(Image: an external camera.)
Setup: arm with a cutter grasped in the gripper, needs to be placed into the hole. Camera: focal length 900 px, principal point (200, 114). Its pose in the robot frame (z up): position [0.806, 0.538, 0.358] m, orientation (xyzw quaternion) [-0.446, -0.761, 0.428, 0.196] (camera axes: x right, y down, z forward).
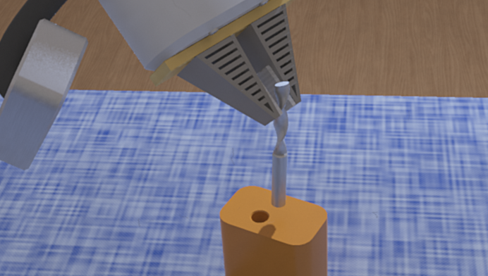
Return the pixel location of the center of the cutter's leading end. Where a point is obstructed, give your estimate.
(278, 204)
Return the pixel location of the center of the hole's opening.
(259, 216)
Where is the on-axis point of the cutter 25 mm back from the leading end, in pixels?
(279, 164)
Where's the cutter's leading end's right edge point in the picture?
(284, 204)
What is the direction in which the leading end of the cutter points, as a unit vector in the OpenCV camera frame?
[0.02, 0.85, 0.52]
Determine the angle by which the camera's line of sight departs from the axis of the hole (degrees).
49.5
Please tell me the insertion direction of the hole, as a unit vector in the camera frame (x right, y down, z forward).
[0.08, 0.83, 0.56]
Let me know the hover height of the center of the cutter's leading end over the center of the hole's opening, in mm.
6.6
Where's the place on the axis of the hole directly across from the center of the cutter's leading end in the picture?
(259, 206)
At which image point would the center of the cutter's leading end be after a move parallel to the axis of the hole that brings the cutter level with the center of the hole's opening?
(278, 213)
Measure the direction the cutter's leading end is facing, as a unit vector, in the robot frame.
[0.07, -0.03, -1.00]
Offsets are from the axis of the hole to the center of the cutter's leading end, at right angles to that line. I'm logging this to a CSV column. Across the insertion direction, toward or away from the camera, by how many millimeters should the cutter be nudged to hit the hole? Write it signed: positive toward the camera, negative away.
1.4
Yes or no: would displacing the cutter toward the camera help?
Yes
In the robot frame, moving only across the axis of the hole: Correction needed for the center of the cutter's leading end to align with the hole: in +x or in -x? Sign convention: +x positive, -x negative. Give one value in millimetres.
6.3
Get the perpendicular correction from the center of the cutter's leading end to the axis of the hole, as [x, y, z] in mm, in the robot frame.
[6.3, -8.0, 0.0]
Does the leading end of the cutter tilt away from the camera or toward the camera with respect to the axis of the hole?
Toward
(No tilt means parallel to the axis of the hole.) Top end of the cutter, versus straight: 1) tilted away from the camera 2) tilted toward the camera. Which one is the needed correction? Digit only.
2
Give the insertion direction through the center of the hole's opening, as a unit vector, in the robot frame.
[0.00, 0.00, -1.00]
